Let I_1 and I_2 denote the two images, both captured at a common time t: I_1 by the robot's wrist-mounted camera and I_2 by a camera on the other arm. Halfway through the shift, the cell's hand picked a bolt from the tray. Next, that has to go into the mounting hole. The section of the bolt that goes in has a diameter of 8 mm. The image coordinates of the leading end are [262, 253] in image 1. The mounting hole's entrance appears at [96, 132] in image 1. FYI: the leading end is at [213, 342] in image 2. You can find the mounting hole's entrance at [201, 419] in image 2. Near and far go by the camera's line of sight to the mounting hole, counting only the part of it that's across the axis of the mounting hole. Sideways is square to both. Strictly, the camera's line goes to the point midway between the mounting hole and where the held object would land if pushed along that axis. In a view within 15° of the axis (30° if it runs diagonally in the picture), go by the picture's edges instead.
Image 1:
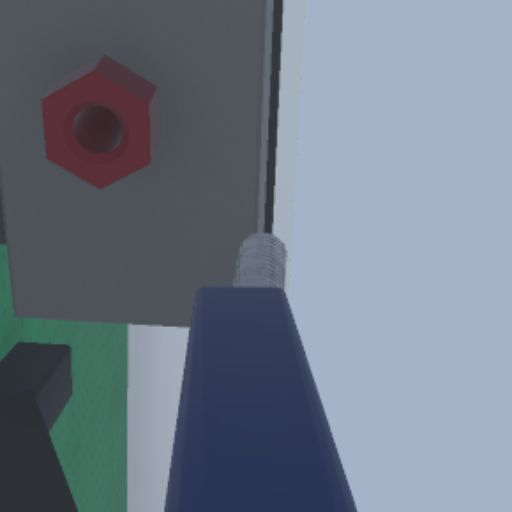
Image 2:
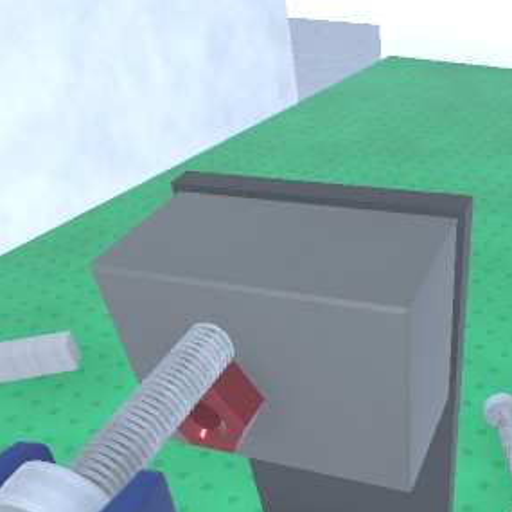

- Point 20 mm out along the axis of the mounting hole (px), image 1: [69, 179]
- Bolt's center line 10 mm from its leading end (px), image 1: [259, 282]
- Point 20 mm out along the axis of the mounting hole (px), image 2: [149, 487]
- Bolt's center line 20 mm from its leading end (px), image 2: [144, 423]
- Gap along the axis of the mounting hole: 9 mm
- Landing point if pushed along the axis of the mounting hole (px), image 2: [239, 311]
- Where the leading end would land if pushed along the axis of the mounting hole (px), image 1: [265, 228]
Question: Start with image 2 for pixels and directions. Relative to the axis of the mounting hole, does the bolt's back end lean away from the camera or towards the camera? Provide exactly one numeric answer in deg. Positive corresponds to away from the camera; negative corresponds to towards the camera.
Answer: 0.0
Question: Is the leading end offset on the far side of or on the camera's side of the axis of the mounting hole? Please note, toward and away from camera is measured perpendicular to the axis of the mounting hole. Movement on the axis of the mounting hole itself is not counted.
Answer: Camera's side
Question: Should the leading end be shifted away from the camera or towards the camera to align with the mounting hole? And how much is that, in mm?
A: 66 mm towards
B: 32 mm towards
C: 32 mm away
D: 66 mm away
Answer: C
